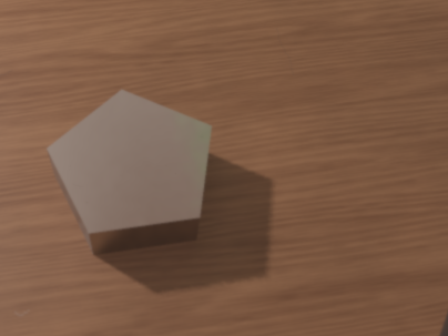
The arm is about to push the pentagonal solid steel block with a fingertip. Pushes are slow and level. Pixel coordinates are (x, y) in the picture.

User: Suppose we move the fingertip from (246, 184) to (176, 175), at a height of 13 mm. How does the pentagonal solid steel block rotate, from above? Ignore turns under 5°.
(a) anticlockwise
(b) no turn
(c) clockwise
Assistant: b
